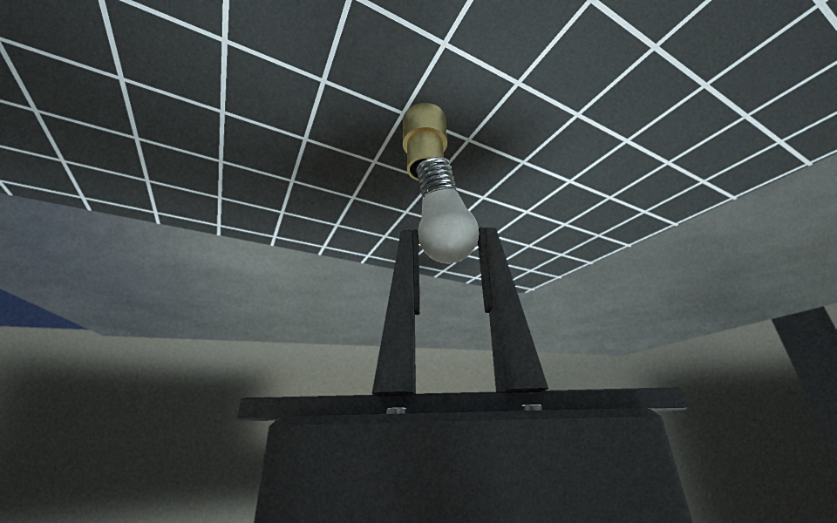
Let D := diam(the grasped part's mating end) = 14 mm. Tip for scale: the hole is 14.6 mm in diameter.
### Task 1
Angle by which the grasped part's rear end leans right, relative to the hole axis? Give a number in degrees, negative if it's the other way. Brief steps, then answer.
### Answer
Leading end at (432, 165)
30 mm back along its center line: (449, 236)
If it were straight, that would be at (435, 231)
The difference has a component of 13.6 px right
At about 2.74 px/mm, that's 13.6 / 2.74 = 5.0 mm
Its rear end leans asin(5.0 / 30) = 10° that way, so its leading end points left
Answer: 10

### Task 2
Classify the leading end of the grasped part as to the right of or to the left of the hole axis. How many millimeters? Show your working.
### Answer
Leading end at (432, 165), hole at (425, 169)
Gap along the axis ≈ 11.7 mm
Pushed straight in, it lands at (432, 143)
Its miss has a component of 7.1 px right
Scale that way ≈ 2.32 px/mm
Offset = 7.1 / 2.32 = 3.1 mm
Answer: 3.1 mm right

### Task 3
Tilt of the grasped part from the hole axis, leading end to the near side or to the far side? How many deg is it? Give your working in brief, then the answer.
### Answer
If it were straight, the grasped part would be seen about 49° from end-on
It's seen about 61° from end-on
Its rear end leans 61 - 49 = 12° to the far side, so its leading end points to the near side
Answer: 12° to the near side

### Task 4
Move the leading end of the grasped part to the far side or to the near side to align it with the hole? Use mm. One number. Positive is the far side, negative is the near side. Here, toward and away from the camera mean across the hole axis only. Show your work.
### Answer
Leading end at (432, 165), hole at (425, 169)
Gap along the axis ≈ 11.7 mm
Pushed straight in, it lands at (432, 143)
Its miss has a component of 25.7 px to the near side
Scale that way ≈ 1.62 px/mm
Offset = 25.7 / 1.62 = 15.9 mm
Answer: 15.9

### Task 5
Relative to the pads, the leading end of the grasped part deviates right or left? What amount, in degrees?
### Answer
10° left
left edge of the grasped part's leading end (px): (416, 169)
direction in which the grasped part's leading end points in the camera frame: [-0.19, -0.95, 0.26]
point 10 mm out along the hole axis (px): (426, 187)
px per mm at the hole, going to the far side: 1.5
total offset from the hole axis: 16.2 mm
